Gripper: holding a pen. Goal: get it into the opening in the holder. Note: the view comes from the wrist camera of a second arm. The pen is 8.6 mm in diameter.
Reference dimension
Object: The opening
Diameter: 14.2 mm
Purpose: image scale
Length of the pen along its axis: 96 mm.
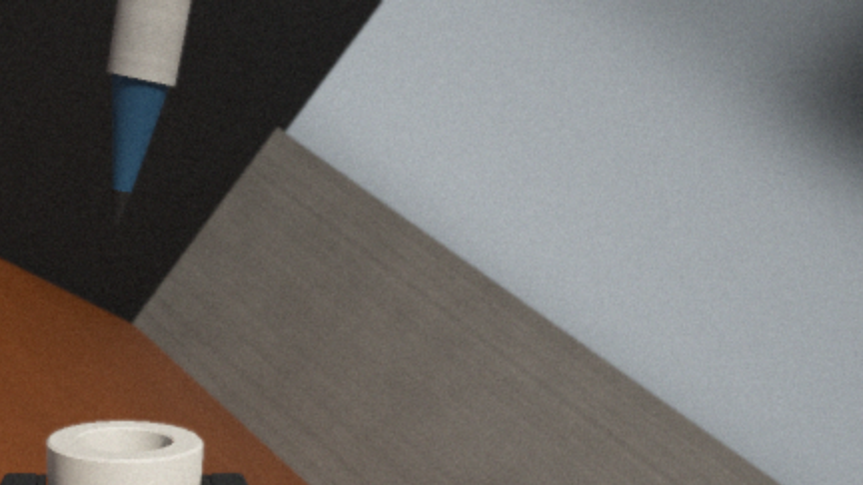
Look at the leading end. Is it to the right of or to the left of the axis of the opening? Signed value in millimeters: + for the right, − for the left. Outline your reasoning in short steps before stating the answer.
Leading end at [115, 224], opening at [124, 438]
Gap along the axis ≈ 30.0 mm
Pushed straight in, it lands at [114, 441]
Its miss has a component of 9.8 px to the left
Scale that way ≈ 6.78 px/mm
Offset = 9.8 / 6.78 = 1.4 mm
=> -1.4
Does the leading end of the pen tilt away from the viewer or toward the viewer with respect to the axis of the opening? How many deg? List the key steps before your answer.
If it were straight, the pen would be seen about 89° from end-on
It's seen about 82° from end-on
Its tail end leans 89 - 82 = 7° toward the viewer, so its leading end points away from the viewer
=> Away, 7°
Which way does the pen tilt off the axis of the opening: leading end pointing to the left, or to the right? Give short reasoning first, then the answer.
Leading end at [115, 224]
20 mm back along its center line: [144, 56]
If it were straight, that would be at [116, 55]
The difference has a component of 27.9 px to the right
At about 8.02 px/mm, that's 27.9 / 8.02 = 3.5 mm
Its tail end leans asin(3.5 / 20) = 10° that way, so its leading end points to the left
=> Left
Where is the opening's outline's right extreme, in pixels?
[172, 439]
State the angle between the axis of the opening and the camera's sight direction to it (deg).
76°
